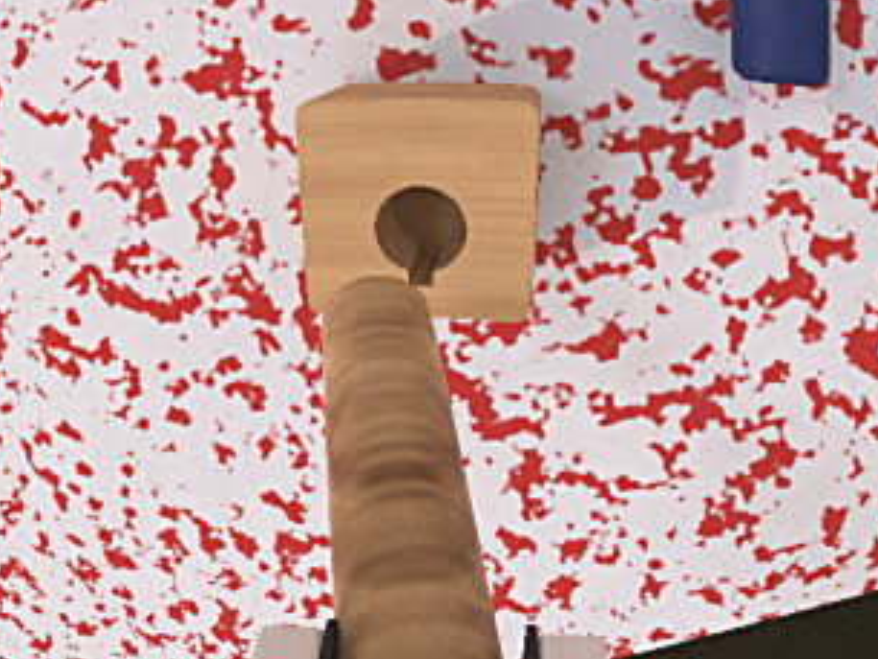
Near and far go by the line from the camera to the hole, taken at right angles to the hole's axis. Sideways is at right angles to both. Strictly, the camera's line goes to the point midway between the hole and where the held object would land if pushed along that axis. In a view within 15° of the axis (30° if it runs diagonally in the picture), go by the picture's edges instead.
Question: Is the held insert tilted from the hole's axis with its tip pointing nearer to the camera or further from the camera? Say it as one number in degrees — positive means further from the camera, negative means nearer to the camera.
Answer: -4
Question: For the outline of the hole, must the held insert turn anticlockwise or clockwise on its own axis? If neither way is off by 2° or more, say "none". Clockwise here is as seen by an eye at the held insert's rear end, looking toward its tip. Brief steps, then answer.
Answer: Across its tip, its midline runs from (321, 327) to (431, 318)
Matched to the hole, that would run from (321, 327) to (431, 318)
So it's rolled about 0°
So: none
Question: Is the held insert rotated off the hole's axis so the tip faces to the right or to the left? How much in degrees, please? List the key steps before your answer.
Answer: Tip at (376, 322)
50 mm back along its center line: (404, 545)
If it were straight, that would be at (294, 482)
The difference has a component of 128.9 px to the right
At about 8.25 px/mm, that's 128.9 / 8.25 = 15.6 mm
Its rear end leans asin(15.6 / 50) = 18° that way, so its tip points to the left
So: left, 18°
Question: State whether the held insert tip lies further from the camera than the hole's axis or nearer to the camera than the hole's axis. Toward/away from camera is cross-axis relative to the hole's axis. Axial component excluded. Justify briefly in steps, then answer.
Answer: Tip at (376, 322), hole at (420, 230)
Gap along the axis ≈ 36.9 mm
Pushed straight in, it lands at (411, 257)
Its miss has a component of 28.6 px further from the camera
Scale that way ≈ 4.55 px/mm
Offset = 28.6 / 4.55 = 6.3 mm
So: further
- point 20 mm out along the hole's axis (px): (404, 258)
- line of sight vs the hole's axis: 18°
